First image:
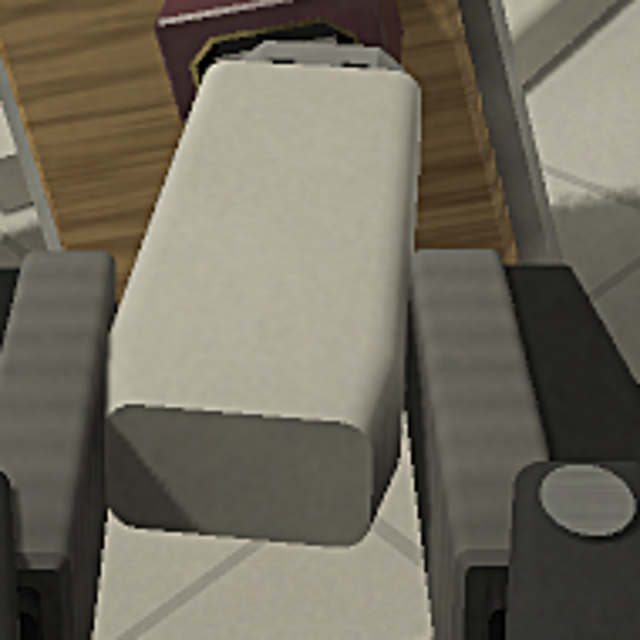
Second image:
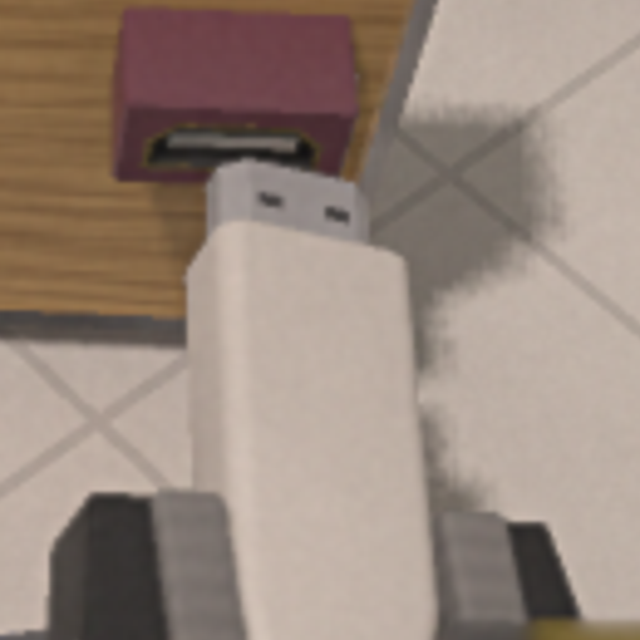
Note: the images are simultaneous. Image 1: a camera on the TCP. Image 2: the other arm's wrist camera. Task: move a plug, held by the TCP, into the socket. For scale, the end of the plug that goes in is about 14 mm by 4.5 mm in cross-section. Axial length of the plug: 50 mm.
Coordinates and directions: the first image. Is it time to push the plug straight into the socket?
No. Turn the plug 15° anticlockwise, as seen from its rear end. Shift the plug 4.2 mm to the left and 2.4 mm away from the viewer. Then push it straight in.
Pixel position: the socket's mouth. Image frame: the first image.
(274, 57)
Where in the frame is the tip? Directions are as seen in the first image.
(322, 66)
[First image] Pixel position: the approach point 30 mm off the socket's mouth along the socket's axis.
(222, 247)
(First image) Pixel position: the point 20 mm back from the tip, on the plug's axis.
(296, 189)
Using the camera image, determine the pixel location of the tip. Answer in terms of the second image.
(290, 185)
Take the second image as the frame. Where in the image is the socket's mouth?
(232, 149)
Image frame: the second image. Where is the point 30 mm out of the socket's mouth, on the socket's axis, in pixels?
(246, 429)
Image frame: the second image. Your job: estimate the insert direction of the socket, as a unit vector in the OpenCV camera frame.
[0.06, -0.86, 0.50]
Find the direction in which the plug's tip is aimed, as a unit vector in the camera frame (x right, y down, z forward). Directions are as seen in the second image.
[0.06, -0.86, 0.50]
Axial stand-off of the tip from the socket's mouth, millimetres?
4.1 mm
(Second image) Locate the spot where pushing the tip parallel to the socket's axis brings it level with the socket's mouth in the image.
(288, 149)
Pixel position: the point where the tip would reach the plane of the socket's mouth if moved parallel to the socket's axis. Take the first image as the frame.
(326, 45)
